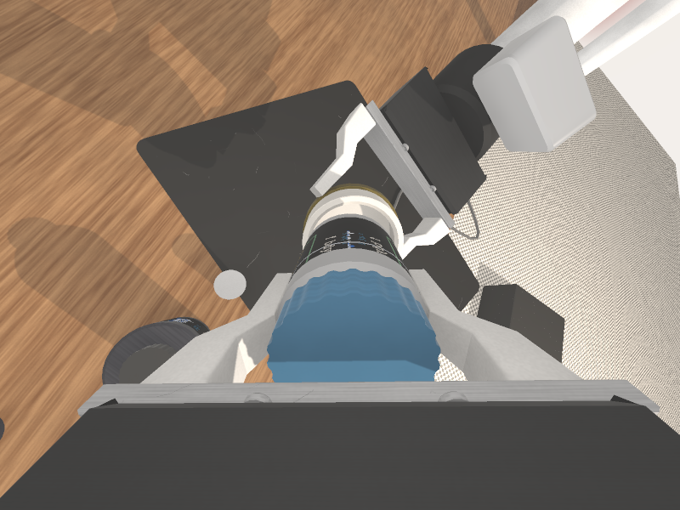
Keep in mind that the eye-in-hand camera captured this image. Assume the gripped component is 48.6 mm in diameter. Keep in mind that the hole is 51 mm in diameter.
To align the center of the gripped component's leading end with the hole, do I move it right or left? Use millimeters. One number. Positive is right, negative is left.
2.8

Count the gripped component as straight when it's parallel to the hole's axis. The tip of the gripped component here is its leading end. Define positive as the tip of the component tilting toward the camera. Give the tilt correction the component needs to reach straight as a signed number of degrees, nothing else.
5

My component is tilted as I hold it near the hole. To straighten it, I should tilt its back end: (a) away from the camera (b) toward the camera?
a

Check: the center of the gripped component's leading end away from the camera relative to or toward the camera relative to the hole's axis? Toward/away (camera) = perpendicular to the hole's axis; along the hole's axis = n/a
toward

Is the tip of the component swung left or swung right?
It's swung right.

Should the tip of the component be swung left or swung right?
It should be swung left.
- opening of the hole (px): (352, 246)
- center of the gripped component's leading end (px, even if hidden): (349, 256)
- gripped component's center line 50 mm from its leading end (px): (351, 315)
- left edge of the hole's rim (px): (311, 251)
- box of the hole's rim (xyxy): [310, 205, 395, 280]
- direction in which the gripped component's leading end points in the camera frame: [0.02, -0.41, 0.91]
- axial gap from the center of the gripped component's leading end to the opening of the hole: 14.1 mm
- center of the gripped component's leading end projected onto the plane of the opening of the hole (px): (348, 244)
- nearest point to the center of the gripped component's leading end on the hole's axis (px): (354, 257)
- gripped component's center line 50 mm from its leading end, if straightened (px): (356, 325)
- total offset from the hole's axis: 3.1 mm
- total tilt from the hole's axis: 6 degrees
